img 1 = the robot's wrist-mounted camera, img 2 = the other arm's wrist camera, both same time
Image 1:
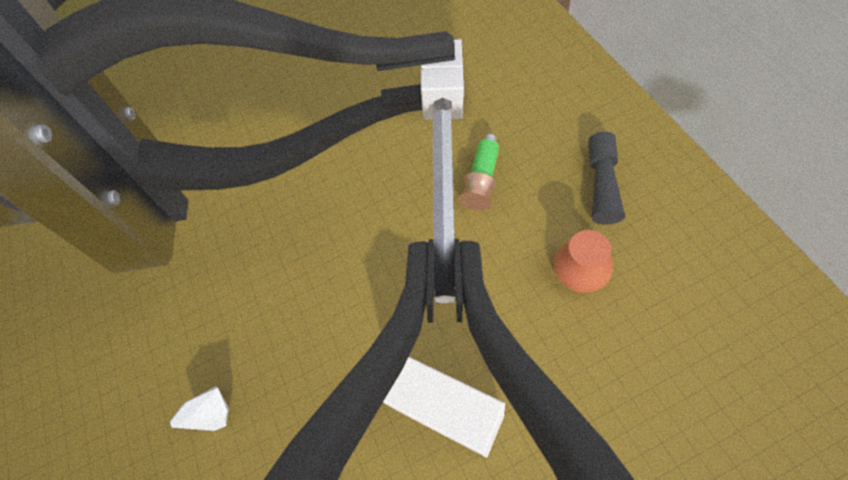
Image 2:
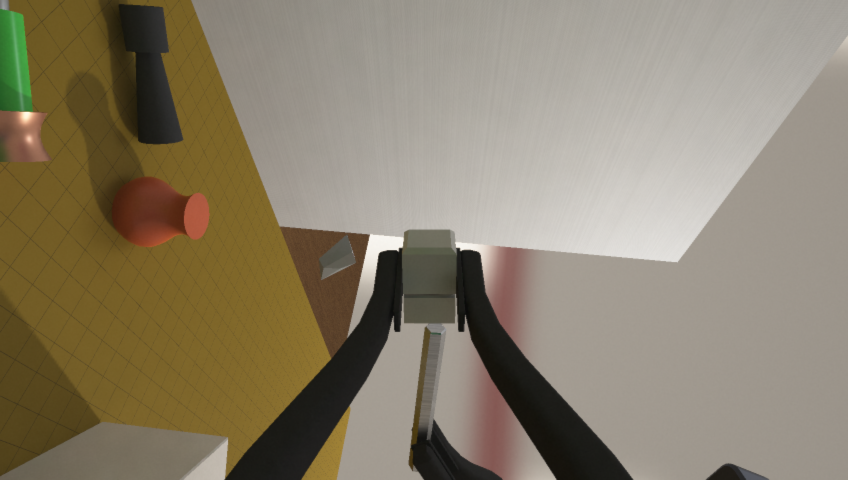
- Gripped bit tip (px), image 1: x=441, y=114
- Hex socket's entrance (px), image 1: x=442, y=104
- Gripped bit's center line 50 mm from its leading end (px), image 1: x=444, y=259
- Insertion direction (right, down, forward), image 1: [0.01, -0.88, 0.48]
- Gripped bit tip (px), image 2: x=435, y=327
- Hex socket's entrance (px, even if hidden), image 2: x=429, y=310
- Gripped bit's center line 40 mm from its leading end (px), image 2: x=423, y=422
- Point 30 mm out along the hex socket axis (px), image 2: x=429, y=386
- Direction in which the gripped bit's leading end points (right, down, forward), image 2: [0.09, -0.88, -0.46]
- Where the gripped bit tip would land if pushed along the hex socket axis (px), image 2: x=435, y=311
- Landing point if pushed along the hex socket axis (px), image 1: x=441, y=101
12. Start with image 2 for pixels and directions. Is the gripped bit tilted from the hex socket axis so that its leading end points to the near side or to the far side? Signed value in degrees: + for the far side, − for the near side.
0
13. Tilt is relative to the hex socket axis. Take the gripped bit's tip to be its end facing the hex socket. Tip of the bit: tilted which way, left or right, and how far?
6° to the right
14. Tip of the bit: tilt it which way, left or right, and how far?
6° to the left
